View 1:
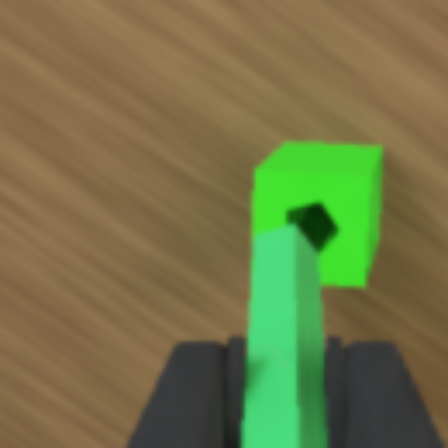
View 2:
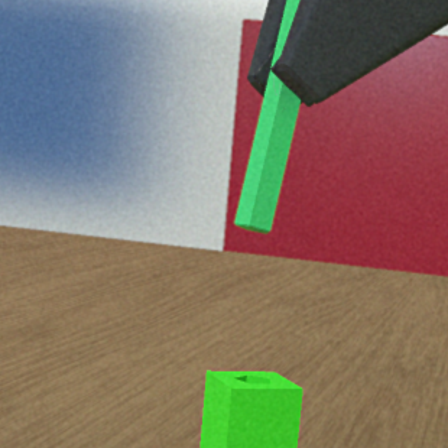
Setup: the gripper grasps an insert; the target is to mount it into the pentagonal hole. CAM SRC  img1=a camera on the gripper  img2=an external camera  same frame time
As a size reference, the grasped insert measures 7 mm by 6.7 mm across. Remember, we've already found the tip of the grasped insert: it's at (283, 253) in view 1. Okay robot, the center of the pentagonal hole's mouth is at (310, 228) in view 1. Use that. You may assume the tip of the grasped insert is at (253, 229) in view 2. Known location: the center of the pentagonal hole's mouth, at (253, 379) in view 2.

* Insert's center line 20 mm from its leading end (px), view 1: (282, 343)
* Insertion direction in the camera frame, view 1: [0.13, -0.30, 0.95]
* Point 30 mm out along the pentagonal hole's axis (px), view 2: (268, 223)
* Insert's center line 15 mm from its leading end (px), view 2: (271, 151)
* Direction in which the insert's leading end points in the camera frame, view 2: [-0.23, 0.97, -0.03]
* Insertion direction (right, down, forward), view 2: [-0.10, 0.98, 0.18]
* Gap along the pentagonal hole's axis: 28.7 mm
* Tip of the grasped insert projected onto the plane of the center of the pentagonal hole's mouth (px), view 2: (239, 379)
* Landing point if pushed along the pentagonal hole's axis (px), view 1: (312, 207)

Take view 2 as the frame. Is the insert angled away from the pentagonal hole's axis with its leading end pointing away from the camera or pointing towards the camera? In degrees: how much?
11° towards

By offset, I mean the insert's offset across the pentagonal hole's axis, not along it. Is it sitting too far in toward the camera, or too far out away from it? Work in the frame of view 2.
Too far in toward the camera

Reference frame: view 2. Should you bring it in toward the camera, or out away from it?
Out away from it

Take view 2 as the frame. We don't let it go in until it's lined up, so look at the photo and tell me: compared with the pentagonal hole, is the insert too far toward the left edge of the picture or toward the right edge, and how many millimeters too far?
Toward the left edge, 2.7 mm

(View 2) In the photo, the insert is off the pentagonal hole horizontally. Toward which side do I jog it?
The right side

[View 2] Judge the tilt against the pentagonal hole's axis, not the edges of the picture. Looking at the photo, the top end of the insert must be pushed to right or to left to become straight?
left

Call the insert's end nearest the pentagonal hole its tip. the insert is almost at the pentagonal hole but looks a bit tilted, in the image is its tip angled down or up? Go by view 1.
its tip is angled up.
